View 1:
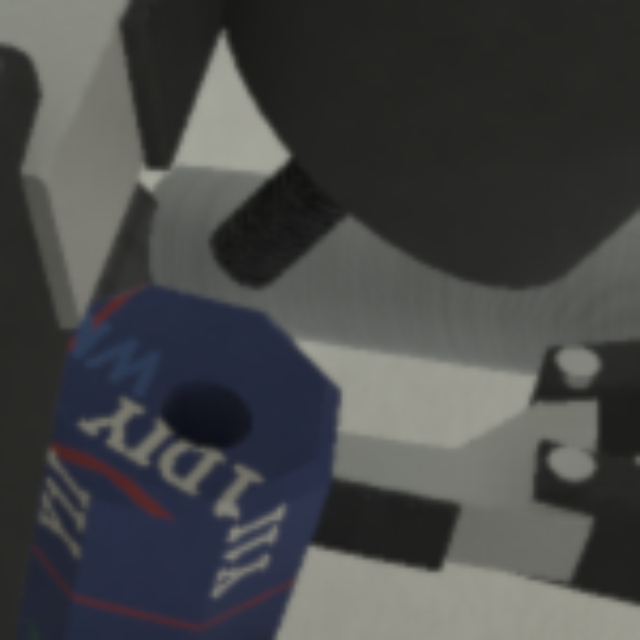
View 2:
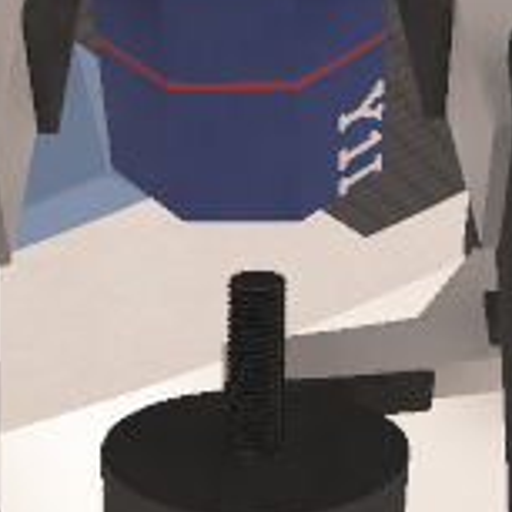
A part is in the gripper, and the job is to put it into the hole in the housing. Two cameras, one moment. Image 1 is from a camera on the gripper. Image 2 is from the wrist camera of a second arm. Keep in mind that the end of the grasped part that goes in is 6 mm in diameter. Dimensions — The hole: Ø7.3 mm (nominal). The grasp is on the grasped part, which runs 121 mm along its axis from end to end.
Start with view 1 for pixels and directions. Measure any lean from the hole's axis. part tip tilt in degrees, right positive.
-25
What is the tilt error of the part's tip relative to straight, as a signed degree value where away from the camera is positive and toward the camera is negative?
-2°
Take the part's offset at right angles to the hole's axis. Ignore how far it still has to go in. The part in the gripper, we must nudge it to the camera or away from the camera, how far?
To the camera, 2.3 mm.
